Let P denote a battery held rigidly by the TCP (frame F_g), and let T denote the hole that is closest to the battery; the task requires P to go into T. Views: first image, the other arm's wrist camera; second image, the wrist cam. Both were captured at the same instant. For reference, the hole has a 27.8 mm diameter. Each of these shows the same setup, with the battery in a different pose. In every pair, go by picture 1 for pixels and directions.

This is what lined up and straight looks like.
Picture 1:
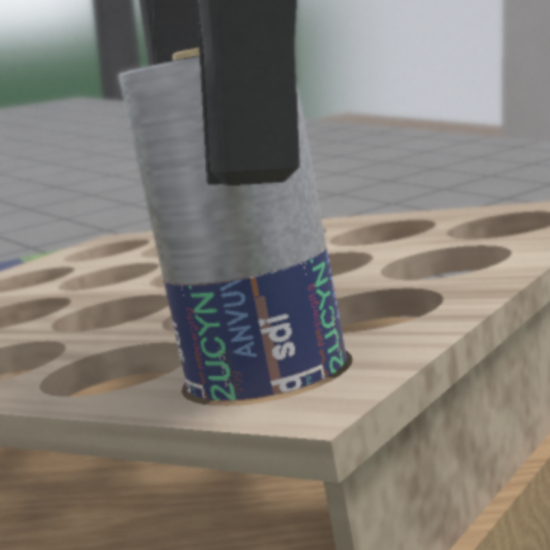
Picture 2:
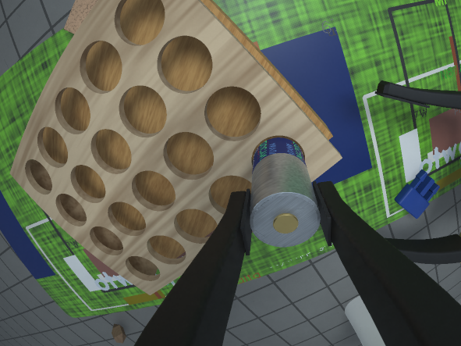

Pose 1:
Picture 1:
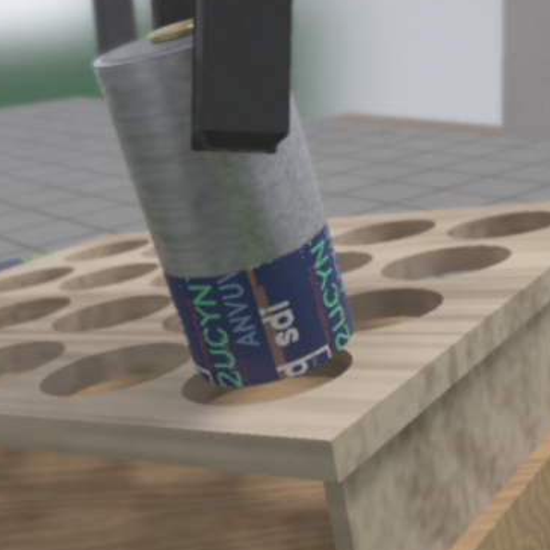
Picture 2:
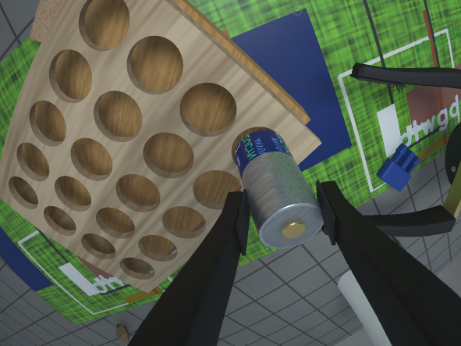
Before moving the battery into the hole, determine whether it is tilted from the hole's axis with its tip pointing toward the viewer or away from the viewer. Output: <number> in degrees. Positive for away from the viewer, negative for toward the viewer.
+9
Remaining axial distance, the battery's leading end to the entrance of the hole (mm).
4.3 mm

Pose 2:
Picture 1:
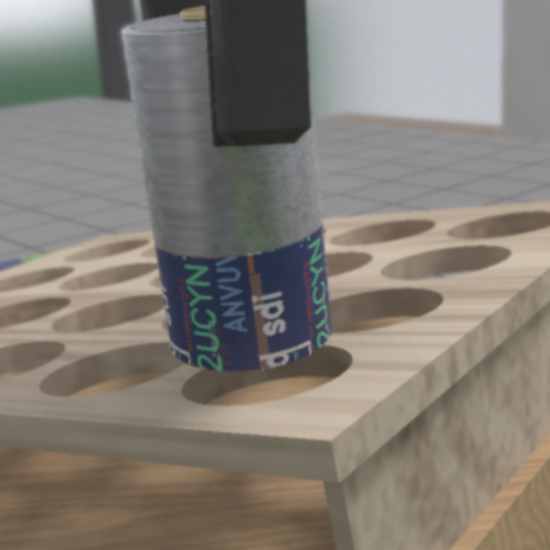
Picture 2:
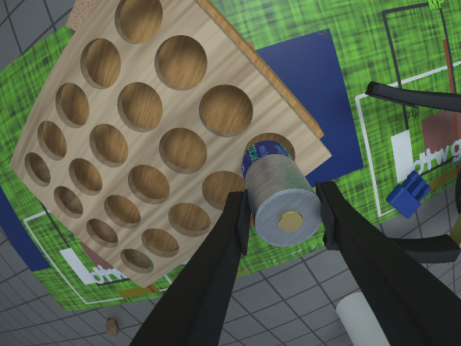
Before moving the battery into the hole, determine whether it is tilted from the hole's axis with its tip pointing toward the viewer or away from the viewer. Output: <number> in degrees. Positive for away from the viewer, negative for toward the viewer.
+9
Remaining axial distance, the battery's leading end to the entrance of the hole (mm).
5.9 mm

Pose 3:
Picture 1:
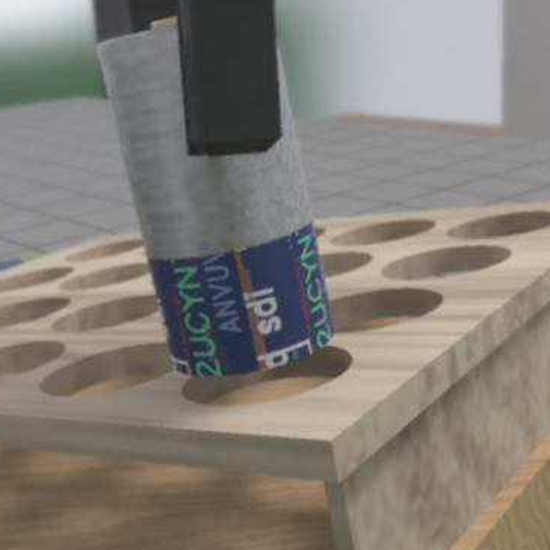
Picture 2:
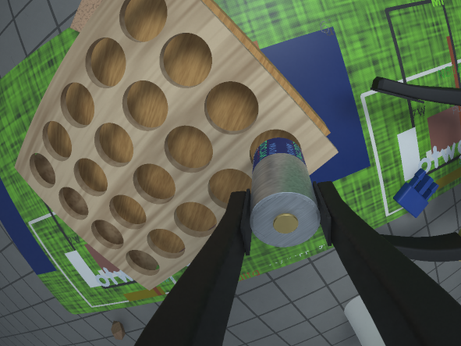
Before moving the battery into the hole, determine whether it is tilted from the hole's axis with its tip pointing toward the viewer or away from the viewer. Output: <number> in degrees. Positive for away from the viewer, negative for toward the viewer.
+1
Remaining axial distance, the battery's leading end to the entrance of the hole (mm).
5.0 mm
